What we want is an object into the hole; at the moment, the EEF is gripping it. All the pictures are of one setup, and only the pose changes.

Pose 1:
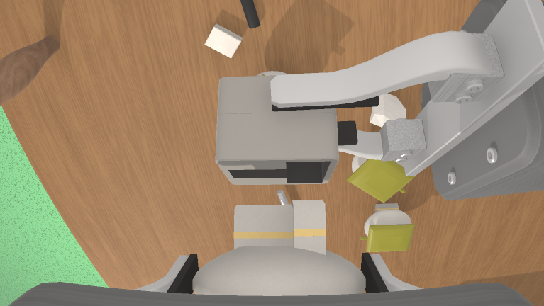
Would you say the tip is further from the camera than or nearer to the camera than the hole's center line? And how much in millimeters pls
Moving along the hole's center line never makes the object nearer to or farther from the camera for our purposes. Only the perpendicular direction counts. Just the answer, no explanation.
0.0 mm
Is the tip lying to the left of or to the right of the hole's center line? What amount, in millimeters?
0.0 mm
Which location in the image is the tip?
(278, 206)
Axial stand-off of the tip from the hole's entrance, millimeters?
10.9 mm

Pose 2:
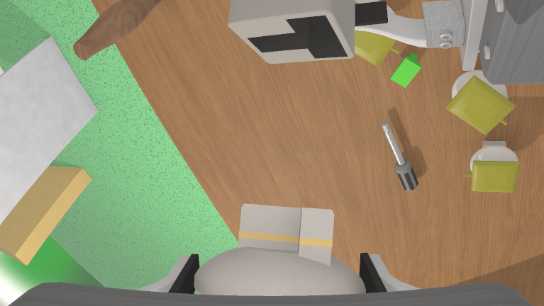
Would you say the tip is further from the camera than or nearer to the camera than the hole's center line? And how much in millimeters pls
1.2 mm nearer
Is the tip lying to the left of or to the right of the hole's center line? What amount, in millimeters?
1.6 mm right
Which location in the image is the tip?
(286, 207)
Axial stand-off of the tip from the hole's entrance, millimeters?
58.3 mm
